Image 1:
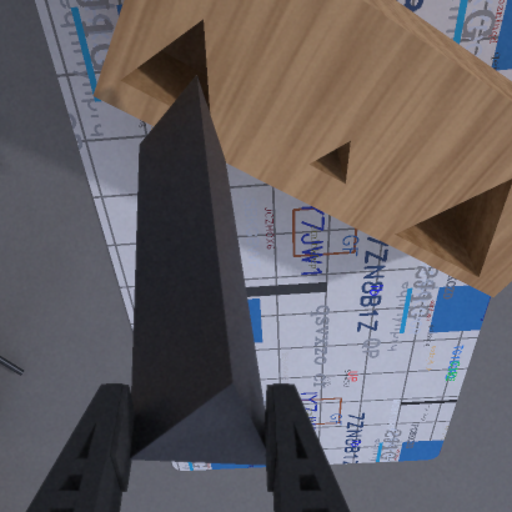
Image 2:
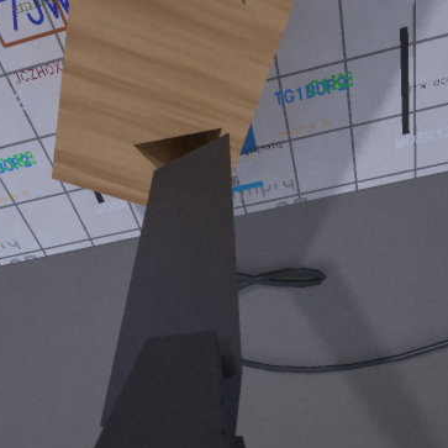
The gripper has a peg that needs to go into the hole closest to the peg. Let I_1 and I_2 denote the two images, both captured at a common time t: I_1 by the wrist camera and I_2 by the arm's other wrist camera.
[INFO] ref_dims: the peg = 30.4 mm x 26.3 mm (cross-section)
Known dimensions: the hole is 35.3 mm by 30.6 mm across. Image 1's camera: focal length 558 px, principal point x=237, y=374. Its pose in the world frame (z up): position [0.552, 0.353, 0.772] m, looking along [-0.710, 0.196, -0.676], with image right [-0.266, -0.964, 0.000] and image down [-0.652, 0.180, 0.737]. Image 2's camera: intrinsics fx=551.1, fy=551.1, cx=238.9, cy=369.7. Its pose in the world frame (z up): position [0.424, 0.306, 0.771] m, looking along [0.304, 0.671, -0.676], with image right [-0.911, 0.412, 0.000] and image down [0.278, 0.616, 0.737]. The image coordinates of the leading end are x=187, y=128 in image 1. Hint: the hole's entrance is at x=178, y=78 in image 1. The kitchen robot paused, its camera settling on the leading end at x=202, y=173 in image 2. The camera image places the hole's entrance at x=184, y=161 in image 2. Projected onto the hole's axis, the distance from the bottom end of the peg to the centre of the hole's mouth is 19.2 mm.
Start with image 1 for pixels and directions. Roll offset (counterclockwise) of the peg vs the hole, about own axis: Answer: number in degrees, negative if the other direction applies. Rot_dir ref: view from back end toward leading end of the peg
15
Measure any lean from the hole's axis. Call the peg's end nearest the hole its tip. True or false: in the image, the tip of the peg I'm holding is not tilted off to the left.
False
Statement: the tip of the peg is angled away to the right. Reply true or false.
false
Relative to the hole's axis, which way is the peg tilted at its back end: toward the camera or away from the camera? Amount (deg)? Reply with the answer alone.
away, 1°
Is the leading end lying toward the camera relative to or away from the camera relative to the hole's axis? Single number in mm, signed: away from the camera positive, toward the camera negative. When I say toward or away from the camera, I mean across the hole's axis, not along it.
7.9
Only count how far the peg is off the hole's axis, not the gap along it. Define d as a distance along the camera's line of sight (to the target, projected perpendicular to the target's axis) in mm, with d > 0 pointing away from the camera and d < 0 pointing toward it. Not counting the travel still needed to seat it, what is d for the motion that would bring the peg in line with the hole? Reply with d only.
-7.9
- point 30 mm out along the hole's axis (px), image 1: x=171, y=114
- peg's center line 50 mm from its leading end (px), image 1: x=194, y=214
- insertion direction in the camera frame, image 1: [0.00, -0.74, 0.68]
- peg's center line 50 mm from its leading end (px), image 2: x=199, y=240
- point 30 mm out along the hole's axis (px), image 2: x=178, y=201
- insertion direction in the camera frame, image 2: [0.00, -0.74, 0.68]
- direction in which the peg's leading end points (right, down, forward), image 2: [-0.03, -0.66, 0.75]
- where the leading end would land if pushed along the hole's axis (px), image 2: x=204, y=149
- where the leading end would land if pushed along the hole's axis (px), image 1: x=190, y=104
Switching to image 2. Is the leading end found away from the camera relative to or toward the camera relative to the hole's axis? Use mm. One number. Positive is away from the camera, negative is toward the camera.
-6.4
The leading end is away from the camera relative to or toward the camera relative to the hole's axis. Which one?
toward
